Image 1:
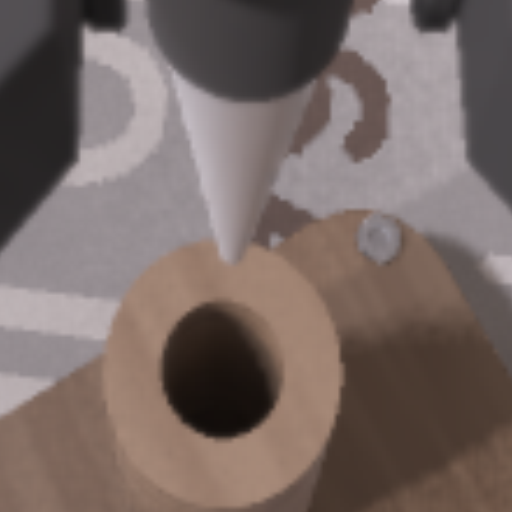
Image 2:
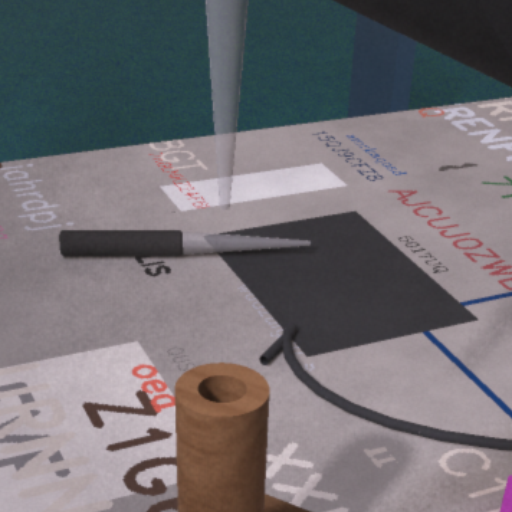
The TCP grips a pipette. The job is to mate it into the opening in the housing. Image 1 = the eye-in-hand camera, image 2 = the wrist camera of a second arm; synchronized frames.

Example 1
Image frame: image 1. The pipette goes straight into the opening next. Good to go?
Yes. It's lined up and straight, so guide it straight in.
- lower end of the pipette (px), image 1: [232, 250]
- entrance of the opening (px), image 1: [222, 368]
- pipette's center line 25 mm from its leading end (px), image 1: [238, 154]
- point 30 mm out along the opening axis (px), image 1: [226, 292]
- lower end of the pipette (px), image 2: [224, 208]
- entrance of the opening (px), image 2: [222, 388]
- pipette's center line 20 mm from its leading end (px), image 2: [225, 104]
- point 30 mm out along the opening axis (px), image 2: [223, 265]
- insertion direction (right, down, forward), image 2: [-0.05, 0.75, 0.66]
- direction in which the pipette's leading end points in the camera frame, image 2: [-0.05, 0.75, 0.66]
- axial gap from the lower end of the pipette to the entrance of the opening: 42.1 mm
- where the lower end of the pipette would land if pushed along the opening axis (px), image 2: [222, 387]
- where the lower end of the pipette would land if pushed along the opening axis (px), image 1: [225, 364]
